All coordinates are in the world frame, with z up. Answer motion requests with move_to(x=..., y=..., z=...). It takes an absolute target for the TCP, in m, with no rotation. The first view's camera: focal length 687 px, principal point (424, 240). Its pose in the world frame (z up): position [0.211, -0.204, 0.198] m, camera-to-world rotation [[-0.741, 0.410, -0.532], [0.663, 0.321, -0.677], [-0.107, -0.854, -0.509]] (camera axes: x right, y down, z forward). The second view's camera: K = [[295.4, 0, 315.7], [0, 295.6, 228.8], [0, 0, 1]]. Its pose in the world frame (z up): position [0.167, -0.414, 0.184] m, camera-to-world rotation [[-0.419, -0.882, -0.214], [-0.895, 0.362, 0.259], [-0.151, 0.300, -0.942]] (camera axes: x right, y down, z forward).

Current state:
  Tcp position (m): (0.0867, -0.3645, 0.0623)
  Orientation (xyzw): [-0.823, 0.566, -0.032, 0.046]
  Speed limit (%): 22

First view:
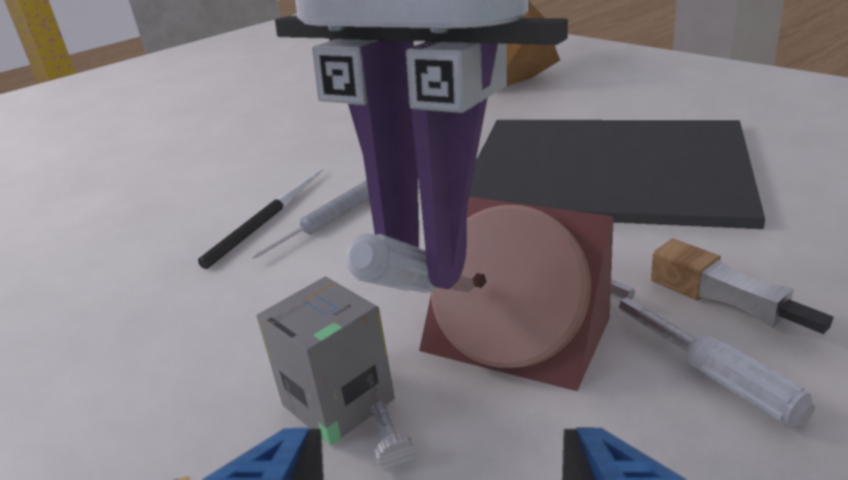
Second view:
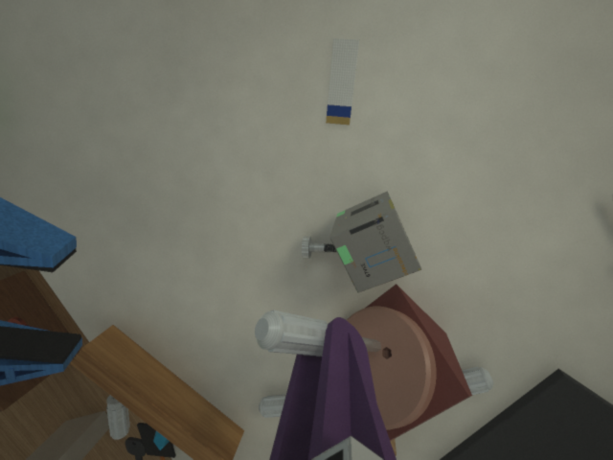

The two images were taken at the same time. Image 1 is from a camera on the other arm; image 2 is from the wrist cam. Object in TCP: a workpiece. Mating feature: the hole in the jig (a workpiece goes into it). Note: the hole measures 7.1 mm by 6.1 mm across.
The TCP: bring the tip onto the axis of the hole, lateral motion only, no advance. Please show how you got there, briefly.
Now at (0.0867, -0.3645, 0.0623)
Move by (-0.0022, 0.0001, 0.0025)
x: 0.0867 - 0.0022 = 0.0845
y: -0.3645 + 0.0001 = -0.3644
z: 0.0623 + 0.0025 = 0.0648
So: move_to(x=0.0845, y=-0.3644, z=0.0648)
